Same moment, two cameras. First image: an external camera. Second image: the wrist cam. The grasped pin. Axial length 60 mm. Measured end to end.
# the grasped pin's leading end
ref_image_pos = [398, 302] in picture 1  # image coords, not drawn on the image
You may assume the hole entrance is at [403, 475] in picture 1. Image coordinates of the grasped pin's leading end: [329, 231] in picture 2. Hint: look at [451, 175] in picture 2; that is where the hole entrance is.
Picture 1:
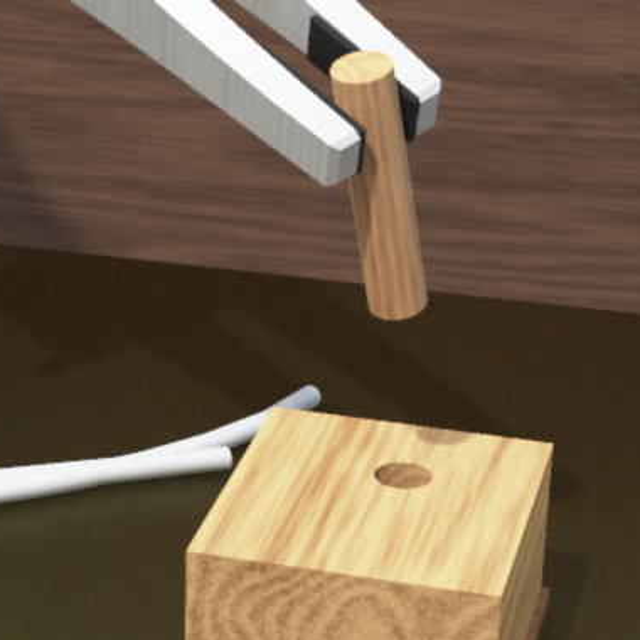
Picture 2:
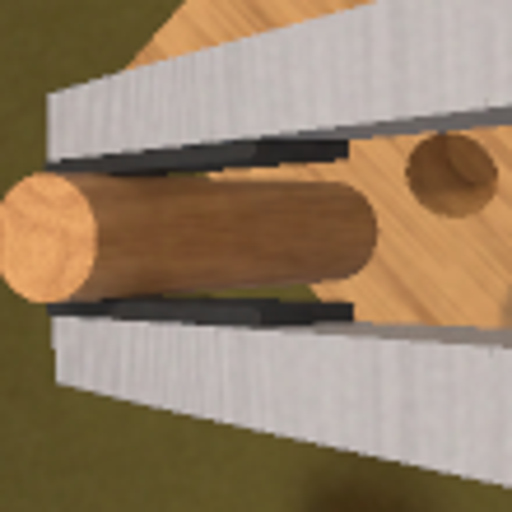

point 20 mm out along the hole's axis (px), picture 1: [407, 395]
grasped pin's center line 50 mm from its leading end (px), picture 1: [368, 107]
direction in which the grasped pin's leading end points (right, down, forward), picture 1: [0.16, 0.78, 0.60]
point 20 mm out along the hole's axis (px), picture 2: [401, 212]
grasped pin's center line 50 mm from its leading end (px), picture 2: [99, 237]
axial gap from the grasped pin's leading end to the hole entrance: 43.7 mm
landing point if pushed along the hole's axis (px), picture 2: [449, 148]
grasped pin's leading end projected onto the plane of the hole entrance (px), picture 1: [388, 480]
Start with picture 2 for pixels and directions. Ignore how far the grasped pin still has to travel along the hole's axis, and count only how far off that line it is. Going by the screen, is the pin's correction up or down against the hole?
The correction is down on the screen.
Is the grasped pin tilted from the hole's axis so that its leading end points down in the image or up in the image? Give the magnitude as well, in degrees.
down, 14.4°
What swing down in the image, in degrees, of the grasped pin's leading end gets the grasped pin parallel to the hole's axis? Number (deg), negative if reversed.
-14.4
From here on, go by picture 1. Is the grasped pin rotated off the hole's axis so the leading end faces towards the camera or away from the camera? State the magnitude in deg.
away, 13.2°
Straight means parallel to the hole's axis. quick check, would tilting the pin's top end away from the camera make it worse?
no
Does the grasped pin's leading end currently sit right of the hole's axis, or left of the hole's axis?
left
